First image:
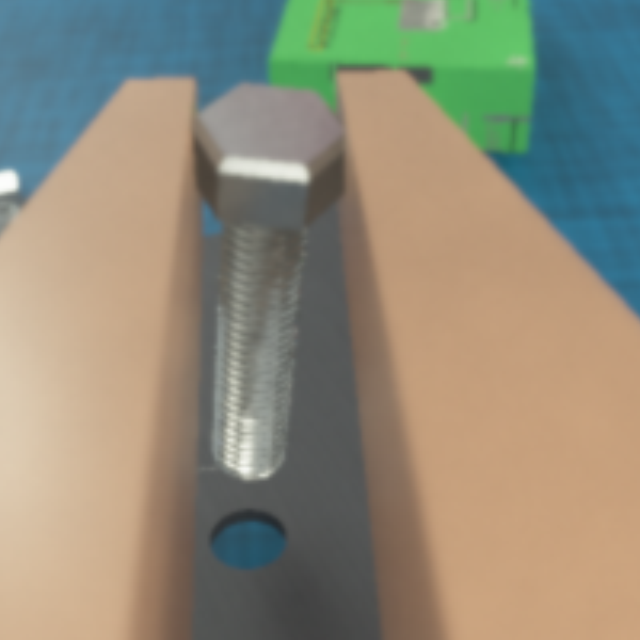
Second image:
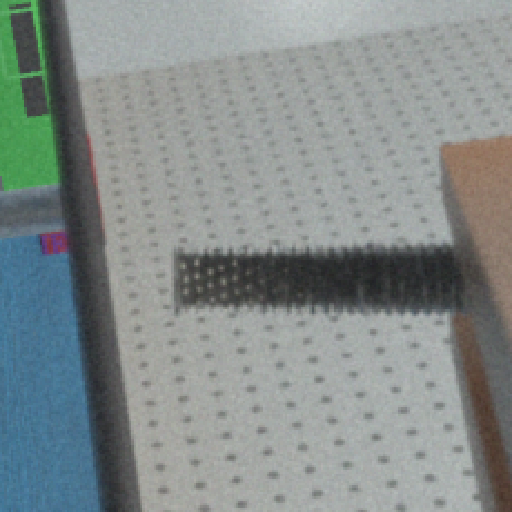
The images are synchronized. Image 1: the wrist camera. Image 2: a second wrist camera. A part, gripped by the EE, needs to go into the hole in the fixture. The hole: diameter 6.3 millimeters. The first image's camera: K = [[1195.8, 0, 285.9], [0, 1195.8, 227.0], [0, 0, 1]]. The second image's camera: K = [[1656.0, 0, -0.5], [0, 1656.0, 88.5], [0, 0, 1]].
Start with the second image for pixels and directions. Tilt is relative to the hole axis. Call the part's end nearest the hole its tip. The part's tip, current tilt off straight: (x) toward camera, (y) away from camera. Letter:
y
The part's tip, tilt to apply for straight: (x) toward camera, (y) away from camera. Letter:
x
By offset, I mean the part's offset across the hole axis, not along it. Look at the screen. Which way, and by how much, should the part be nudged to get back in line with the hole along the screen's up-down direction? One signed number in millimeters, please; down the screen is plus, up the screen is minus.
+2 mm
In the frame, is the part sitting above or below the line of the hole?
Above
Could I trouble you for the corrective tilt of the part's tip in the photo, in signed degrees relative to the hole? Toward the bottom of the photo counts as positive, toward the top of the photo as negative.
+8°
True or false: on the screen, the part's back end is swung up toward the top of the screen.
False
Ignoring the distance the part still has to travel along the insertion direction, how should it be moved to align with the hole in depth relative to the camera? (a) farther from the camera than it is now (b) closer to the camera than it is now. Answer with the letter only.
b
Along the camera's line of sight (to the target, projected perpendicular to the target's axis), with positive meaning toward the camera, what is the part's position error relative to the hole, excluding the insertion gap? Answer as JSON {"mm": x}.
{"mm": -4}
